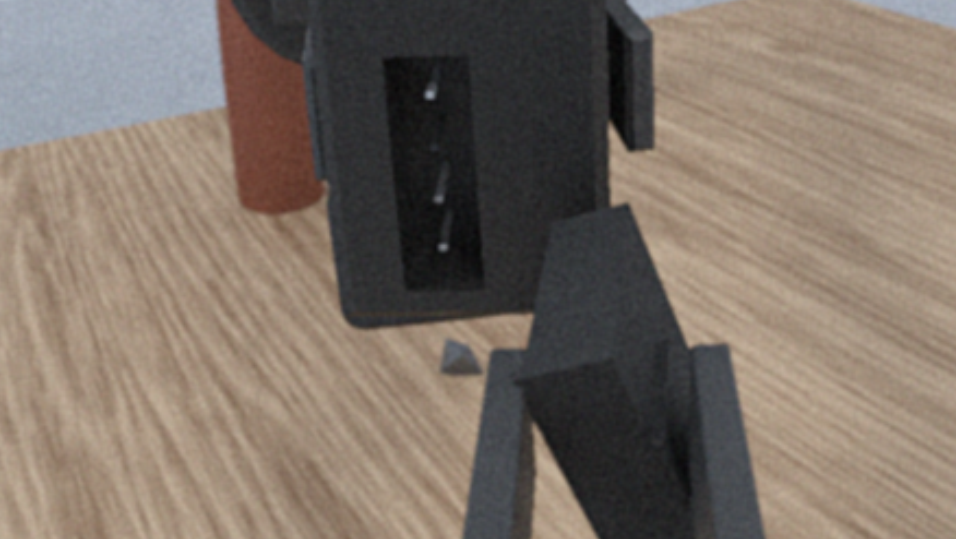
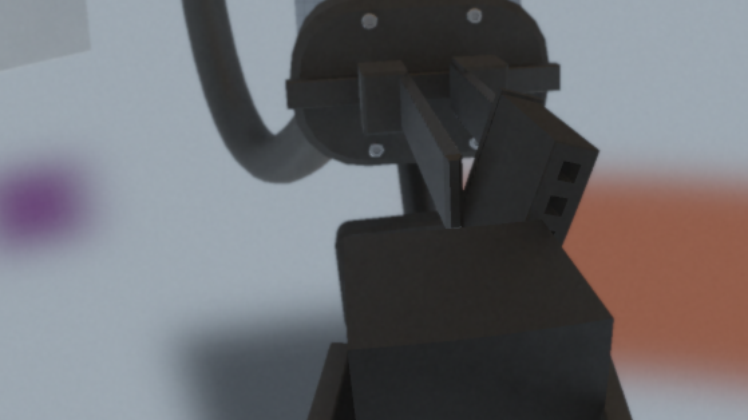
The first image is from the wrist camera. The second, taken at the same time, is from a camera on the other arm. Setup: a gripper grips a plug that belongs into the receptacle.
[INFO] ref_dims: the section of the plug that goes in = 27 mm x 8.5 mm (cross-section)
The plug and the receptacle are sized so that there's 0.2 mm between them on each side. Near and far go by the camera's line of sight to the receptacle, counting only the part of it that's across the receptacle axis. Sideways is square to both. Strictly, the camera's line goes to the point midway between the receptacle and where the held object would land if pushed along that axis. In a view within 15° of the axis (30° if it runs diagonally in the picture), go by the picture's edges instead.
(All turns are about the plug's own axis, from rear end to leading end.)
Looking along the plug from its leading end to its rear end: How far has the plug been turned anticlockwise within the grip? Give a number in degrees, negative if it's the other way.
-19
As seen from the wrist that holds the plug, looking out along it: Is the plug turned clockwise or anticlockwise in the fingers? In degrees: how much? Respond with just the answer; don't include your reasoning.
19 degrees anticlockwise
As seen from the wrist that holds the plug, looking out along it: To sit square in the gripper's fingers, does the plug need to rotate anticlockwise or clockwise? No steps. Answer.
clockwise
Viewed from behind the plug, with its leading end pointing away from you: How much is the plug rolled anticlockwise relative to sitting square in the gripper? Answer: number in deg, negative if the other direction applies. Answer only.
19
